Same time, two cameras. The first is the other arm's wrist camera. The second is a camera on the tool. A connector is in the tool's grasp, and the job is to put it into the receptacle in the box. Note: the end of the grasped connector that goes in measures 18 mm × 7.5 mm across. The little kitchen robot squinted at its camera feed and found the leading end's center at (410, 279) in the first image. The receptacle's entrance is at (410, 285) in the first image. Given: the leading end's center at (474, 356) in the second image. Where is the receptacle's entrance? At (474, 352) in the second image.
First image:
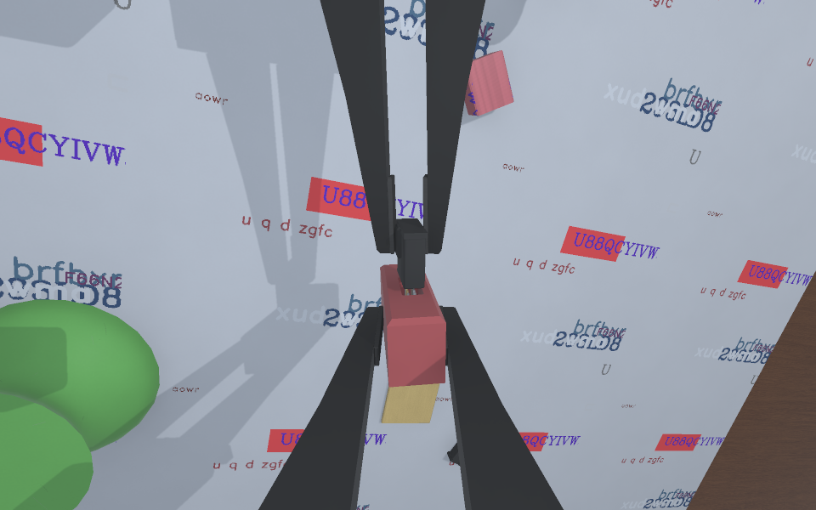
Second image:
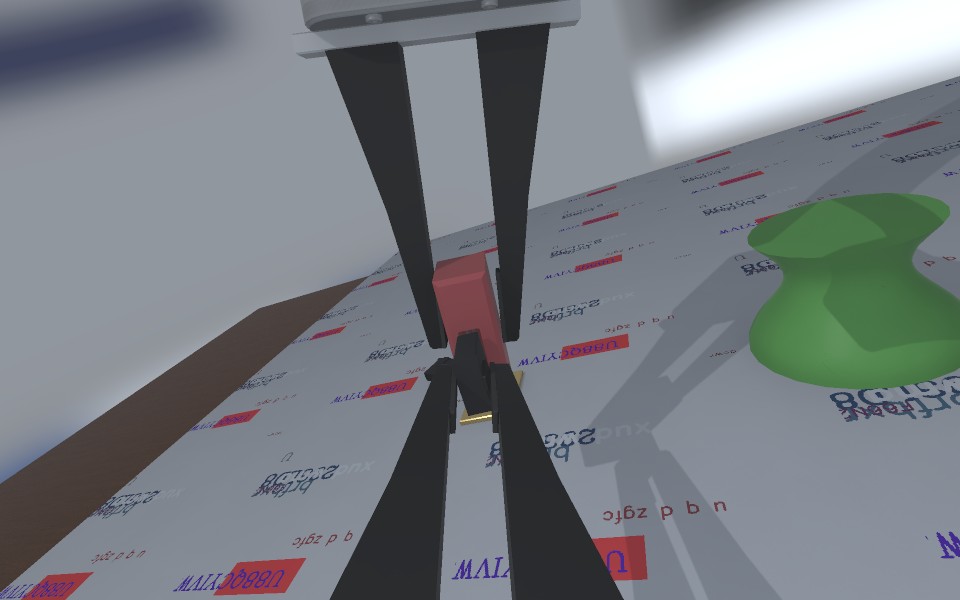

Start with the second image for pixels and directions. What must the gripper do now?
Turn the connector 3 degrees clockwise, as seen from its rear end. Then guide it straight in.
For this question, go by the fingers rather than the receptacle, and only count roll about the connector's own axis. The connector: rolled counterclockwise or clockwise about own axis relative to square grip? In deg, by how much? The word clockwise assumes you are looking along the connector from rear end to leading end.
Counterclockwise, 16 degrees
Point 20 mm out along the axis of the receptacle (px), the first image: (409, 233)
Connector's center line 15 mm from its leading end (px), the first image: (410, 240)
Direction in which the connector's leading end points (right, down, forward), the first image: [-0.02, 0.95, 0.32]
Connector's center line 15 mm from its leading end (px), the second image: (472, 378)
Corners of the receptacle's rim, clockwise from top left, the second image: (457, 332), (479, 327), (490, 372), (469, 376)
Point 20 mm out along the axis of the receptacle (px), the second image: (473, 383)
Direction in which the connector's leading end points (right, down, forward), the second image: [0.02, -0.36, 0.93]
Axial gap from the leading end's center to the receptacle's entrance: 2 mm
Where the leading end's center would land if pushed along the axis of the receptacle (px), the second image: (474, 352)
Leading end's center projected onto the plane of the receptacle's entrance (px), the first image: (410, 285)
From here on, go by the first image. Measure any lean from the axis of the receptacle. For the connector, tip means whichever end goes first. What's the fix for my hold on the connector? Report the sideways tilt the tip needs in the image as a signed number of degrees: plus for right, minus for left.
2°
